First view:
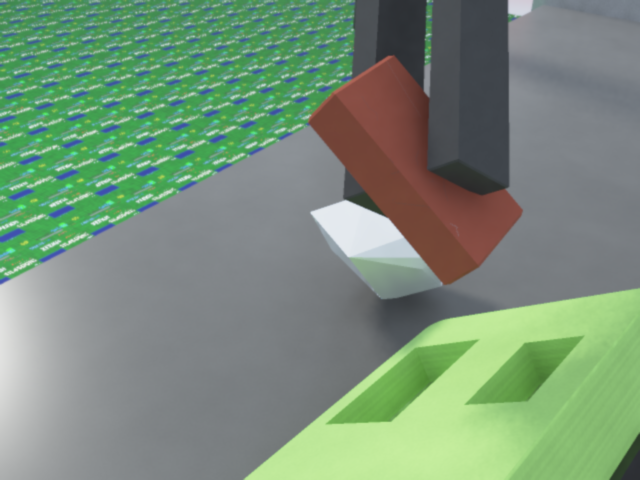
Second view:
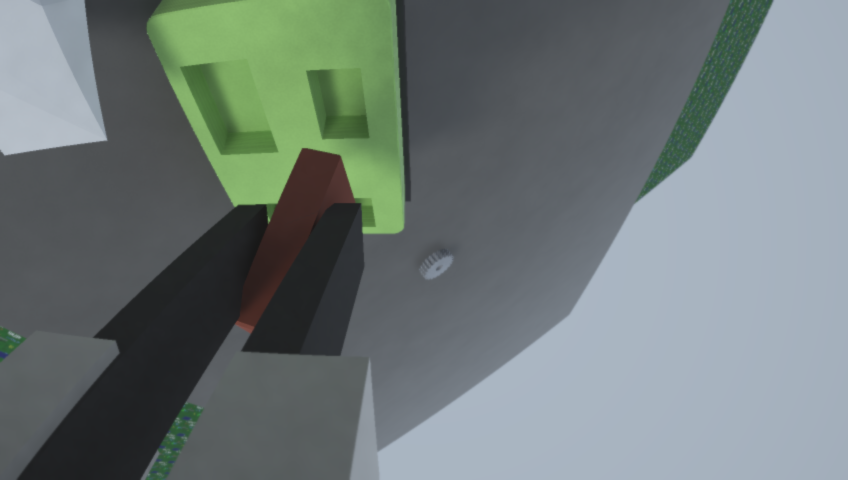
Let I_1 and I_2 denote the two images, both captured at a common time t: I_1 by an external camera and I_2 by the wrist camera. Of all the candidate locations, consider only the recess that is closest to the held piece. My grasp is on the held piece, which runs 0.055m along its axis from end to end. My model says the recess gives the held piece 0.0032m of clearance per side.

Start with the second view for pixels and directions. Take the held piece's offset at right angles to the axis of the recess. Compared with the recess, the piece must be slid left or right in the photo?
Left
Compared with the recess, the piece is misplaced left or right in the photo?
Right
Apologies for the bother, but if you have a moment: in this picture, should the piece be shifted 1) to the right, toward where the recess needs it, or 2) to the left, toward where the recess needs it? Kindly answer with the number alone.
2
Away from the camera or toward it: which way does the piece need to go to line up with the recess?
away
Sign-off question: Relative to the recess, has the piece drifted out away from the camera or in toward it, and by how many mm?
In toward the camera, 2.2 mm
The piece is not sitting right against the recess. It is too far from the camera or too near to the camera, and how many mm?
Too near to the camera, by 2.2 mm.
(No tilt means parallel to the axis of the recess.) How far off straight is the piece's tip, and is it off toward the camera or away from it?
12°, toward the camera
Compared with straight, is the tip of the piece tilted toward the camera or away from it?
The tip is tilted 12° toward the camera.
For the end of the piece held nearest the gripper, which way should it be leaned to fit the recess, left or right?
right
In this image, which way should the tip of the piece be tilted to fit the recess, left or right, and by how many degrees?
Left, 13 degrees
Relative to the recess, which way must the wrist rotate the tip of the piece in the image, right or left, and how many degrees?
Left, 13 degrees
